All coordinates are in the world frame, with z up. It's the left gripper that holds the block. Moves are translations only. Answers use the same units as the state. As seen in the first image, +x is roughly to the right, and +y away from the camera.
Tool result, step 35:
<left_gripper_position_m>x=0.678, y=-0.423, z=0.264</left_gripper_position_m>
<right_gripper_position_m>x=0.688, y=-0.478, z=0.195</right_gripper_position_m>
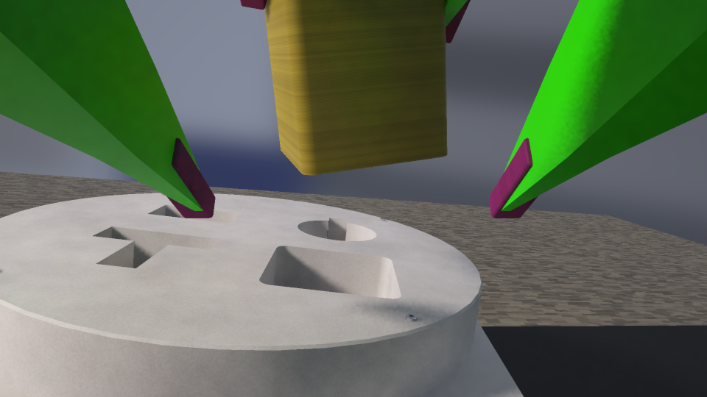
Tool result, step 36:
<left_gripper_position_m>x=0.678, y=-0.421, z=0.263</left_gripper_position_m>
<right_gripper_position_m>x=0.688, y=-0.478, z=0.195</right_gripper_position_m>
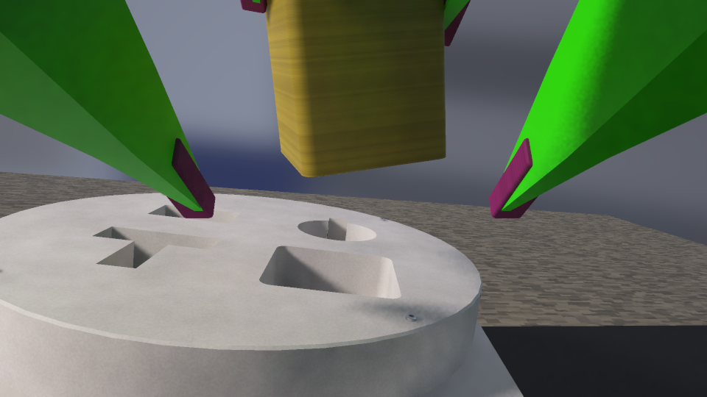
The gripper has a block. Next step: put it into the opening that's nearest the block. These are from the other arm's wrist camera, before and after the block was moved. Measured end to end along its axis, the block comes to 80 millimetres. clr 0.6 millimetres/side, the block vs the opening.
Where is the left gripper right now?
x=0.678, y=-0.421, z=0.263
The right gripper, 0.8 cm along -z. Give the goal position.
x=0.688, y=-0.478, z=0.187
